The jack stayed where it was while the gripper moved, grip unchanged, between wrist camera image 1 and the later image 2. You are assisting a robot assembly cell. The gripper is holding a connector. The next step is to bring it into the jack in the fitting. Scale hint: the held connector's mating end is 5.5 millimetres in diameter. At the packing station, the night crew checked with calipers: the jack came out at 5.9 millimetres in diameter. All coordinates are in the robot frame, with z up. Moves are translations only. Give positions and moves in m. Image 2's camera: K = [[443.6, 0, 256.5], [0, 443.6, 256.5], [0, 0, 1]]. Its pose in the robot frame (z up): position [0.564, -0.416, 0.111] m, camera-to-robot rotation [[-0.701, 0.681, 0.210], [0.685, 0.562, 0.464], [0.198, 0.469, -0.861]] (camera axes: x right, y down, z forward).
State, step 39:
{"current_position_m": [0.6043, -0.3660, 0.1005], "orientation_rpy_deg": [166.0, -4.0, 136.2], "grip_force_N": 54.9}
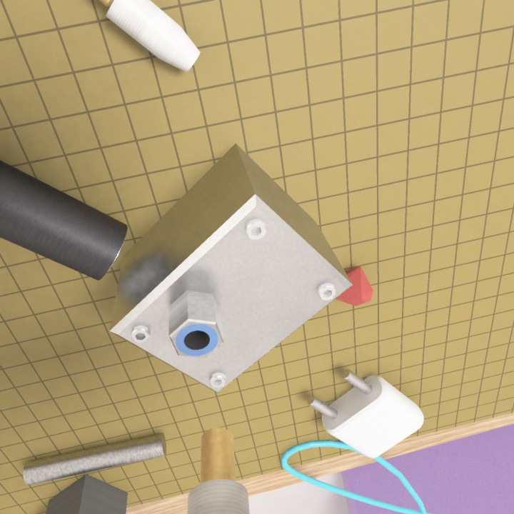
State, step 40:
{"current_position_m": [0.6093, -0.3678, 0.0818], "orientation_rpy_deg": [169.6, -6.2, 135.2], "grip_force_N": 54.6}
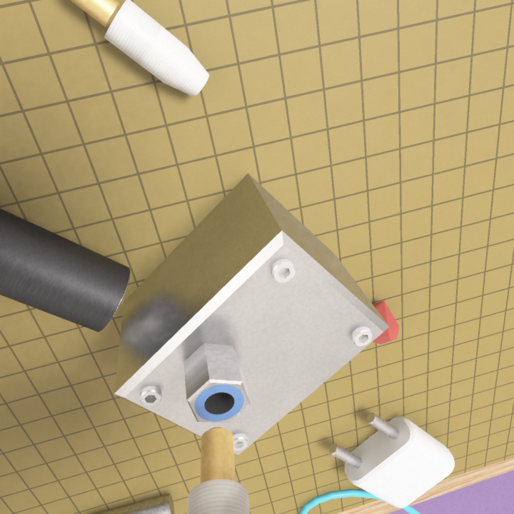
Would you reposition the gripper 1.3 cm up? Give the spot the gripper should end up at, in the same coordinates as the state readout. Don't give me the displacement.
[0.6093, -0.3678, 0.0948]
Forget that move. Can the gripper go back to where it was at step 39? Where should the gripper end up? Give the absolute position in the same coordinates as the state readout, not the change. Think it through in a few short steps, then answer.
Now at [0.6093, -0.3678, 0.0818]
Move by [-0.0050, 0.0018, 0.0187]
x: 0.6093 - 0.0050 = 0.6043
y: -0.3678 + 0.0018 = -0.3660
z: 0.0818 + 0.0187 = 0.1005
Answer: [0.6043, -0.3660, 0.1005]
